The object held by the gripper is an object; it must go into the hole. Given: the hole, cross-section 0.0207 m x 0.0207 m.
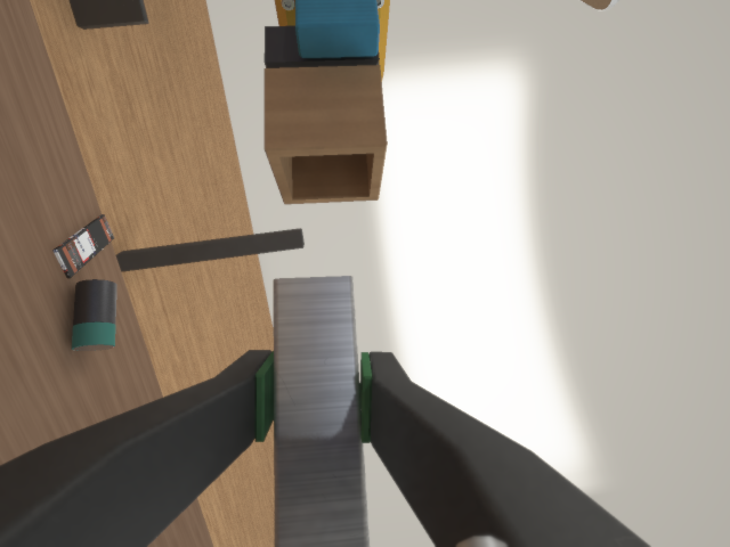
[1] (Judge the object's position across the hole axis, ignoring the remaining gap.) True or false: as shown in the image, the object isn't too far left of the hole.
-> False
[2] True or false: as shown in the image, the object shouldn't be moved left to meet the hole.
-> True
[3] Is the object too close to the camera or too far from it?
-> Too far
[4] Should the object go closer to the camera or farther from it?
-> Closer
